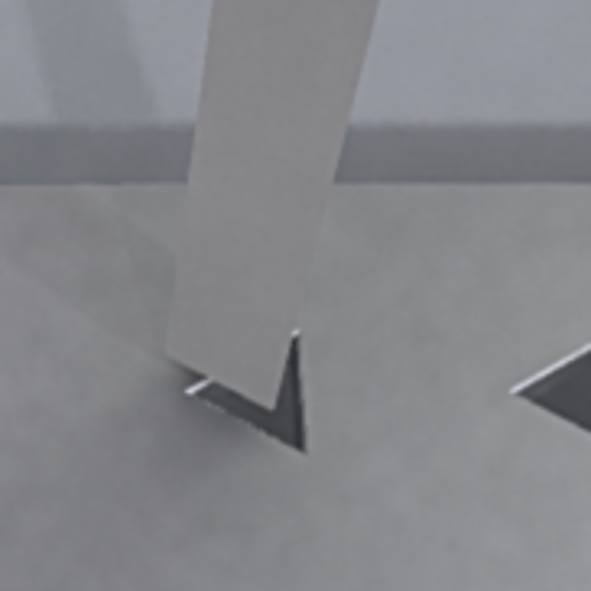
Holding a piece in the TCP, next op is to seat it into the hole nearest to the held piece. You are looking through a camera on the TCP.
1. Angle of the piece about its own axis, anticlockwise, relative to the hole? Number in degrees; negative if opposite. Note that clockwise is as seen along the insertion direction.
0
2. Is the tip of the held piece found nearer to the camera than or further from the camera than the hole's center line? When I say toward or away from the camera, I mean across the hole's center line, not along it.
further
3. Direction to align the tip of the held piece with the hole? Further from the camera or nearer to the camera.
nearer
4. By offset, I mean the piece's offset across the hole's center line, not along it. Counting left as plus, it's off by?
2.4 mm
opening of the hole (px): (264, 391)
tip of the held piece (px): (234, 355)
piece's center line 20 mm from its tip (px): (262, 221)
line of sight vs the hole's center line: 23°
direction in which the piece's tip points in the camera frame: [0.00, 0.47, 0.88]
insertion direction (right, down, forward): [0.00, 0.47, 0.88]
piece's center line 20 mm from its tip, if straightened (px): (261, 220)
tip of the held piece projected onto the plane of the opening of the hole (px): (231, 369)
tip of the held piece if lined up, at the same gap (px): (267, 378)
